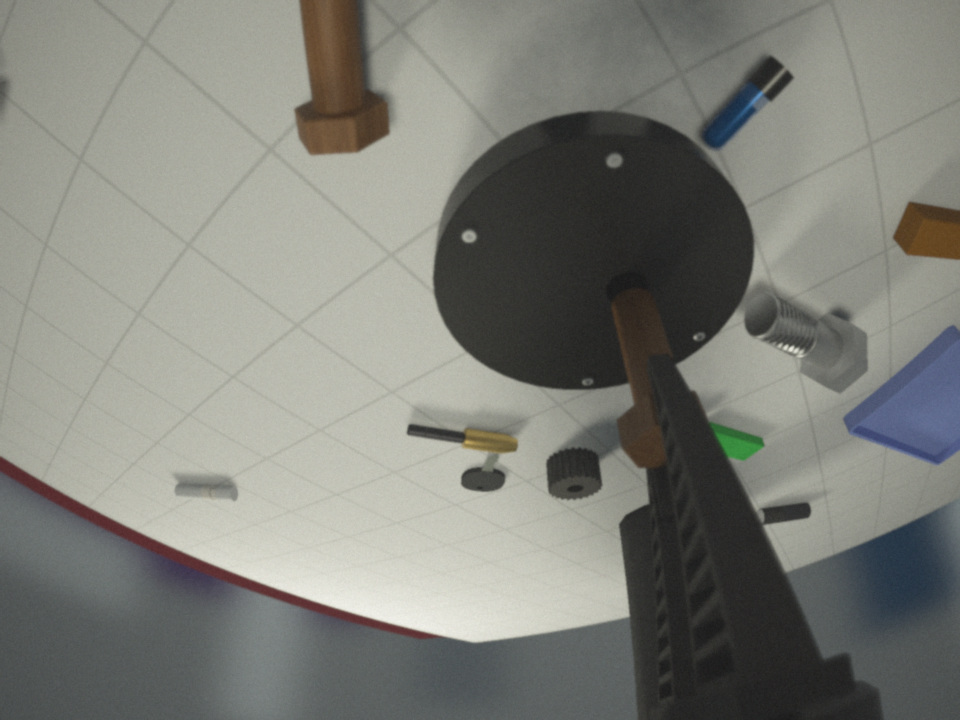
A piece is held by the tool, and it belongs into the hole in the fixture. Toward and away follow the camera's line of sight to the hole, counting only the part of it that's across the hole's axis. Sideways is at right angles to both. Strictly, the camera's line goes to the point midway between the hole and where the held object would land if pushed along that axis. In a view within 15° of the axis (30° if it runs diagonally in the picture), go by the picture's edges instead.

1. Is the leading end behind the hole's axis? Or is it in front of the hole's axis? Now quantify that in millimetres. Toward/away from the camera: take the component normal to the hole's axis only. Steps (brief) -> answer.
Leading end at (633, 304), hole at (627, 288)
Gap along the axis ≈ 4.1 mm
Pushed straight in, it lands at (630, 296)
Its miss has a component of 7.9 px away from the viewer
Scale that way ≈ 2.1 px/mm
Offset = 7.9 / 2.1 = 3.8 mm
So: Behind, 3.8 mm
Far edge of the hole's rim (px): (632, 304)
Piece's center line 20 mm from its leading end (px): (645, 348)
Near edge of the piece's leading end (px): (628, 289)
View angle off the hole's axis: 43 degrees
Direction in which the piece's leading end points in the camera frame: [0.01, -0.76, 0.65]
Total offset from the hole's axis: 3.8 mm
